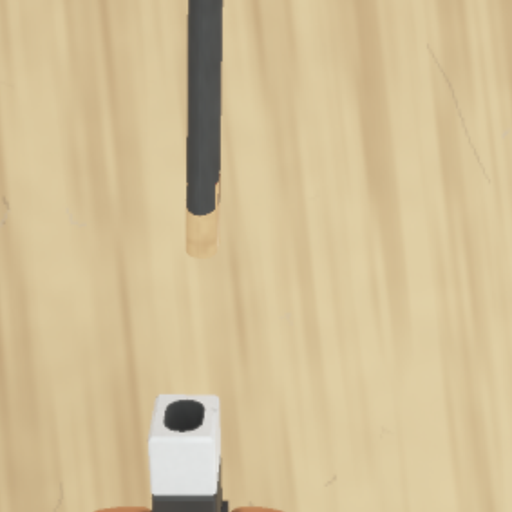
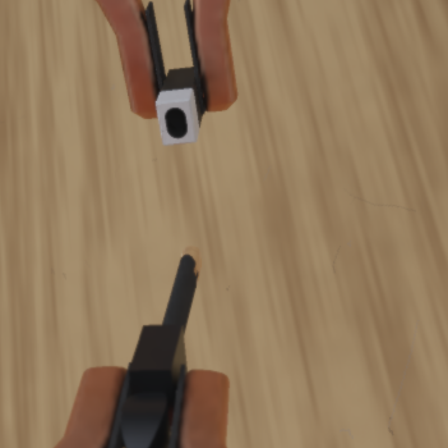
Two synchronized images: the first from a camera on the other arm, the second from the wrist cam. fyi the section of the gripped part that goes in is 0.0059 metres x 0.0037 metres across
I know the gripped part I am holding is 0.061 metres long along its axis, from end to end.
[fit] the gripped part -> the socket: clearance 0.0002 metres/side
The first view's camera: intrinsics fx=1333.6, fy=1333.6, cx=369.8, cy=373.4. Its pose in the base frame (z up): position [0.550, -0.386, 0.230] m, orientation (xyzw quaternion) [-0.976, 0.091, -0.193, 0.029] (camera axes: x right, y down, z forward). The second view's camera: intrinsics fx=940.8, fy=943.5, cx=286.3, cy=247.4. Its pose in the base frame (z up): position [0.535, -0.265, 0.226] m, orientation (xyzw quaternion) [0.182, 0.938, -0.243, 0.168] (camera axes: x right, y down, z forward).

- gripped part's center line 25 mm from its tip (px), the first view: (205, 38)
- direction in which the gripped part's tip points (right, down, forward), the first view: [-0.07, 0.86, 0.50]
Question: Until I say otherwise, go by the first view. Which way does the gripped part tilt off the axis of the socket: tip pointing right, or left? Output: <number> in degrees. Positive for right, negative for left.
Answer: -2
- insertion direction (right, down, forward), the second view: [-0.01, -0.44, 0.90]
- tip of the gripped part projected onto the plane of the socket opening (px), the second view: (195, 242)
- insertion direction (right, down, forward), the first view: [-0.03, 0.86, 0.51]
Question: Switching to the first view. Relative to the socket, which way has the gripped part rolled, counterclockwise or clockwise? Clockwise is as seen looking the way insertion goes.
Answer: clockwise
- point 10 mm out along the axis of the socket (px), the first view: (180, 331)
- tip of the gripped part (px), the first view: (202, 248)
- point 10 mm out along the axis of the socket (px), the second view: (171, 140)
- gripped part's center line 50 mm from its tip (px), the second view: (151, 411)
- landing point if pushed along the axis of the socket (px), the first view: (204, 300)
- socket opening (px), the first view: (184, 415)
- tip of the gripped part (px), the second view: (192, 258)
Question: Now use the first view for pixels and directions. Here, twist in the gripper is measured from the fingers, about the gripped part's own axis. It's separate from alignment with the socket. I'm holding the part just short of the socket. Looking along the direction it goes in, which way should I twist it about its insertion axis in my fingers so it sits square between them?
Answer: Clockwise
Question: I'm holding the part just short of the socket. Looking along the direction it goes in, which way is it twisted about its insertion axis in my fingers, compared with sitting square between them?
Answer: Counterclockwise
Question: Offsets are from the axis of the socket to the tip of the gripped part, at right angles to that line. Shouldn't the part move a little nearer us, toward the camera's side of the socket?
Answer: Yes
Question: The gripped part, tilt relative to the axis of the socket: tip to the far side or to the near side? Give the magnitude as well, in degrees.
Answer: 0°
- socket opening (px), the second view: (176, 123)
